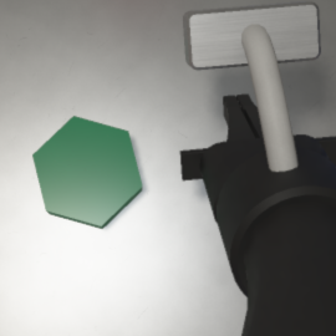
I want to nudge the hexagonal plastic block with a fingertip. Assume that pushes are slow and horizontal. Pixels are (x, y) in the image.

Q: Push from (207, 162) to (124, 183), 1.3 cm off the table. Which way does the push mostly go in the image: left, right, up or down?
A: left

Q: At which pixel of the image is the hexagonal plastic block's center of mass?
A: (88, 173)

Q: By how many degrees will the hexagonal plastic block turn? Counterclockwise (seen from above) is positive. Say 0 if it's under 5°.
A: -14
